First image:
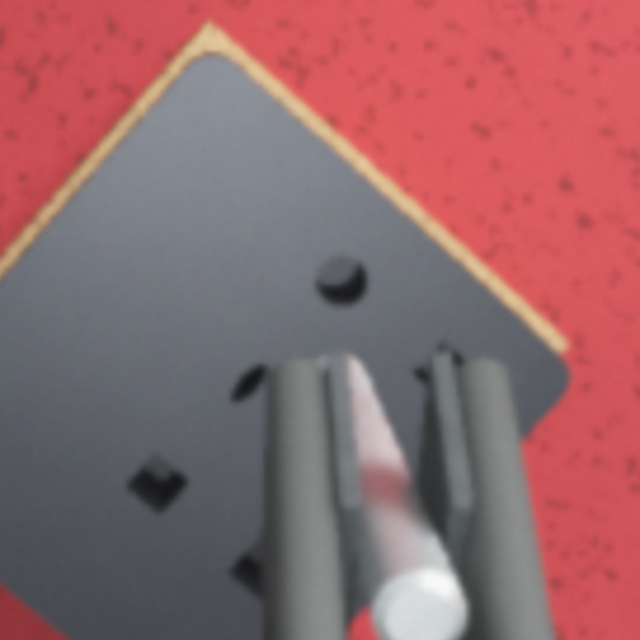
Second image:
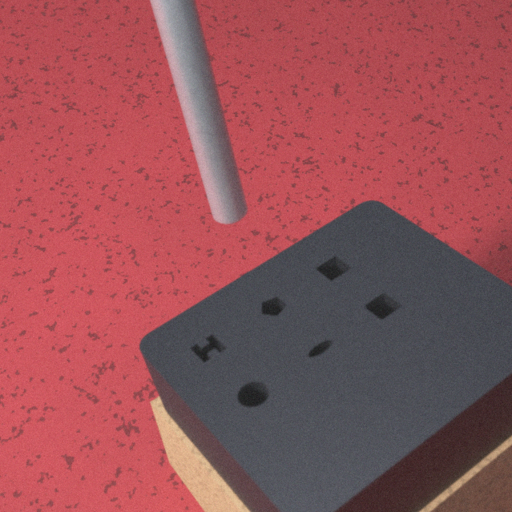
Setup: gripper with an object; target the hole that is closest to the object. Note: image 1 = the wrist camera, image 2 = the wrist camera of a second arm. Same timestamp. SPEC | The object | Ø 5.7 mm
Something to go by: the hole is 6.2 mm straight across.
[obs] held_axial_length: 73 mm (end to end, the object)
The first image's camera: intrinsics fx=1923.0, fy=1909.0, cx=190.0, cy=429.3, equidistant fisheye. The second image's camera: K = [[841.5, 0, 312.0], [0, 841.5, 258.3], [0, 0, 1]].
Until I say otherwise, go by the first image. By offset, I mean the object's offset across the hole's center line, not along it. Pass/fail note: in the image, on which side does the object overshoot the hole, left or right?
Left

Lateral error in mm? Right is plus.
-4 mm

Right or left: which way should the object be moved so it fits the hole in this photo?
right

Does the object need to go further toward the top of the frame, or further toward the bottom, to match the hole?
Further toward the top

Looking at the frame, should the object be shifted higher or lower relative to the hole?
Higher
